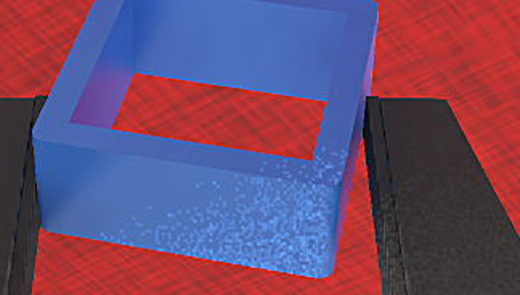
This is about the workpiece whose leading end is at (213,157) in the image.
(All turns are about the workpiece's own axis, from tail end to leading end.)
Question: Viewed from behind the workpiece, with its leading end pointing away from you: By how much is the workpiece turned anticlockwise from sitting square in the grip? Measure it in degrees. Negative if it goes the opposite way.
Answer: -13

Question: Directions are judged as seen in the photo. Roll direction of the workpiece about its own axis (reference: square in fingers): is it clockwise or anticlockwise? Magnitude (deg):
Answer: 13 deg clockwise

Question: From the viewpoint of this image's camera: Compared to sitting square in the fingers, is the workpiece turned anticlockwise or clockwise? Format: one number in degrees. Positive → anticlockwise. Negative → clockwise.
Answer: -13
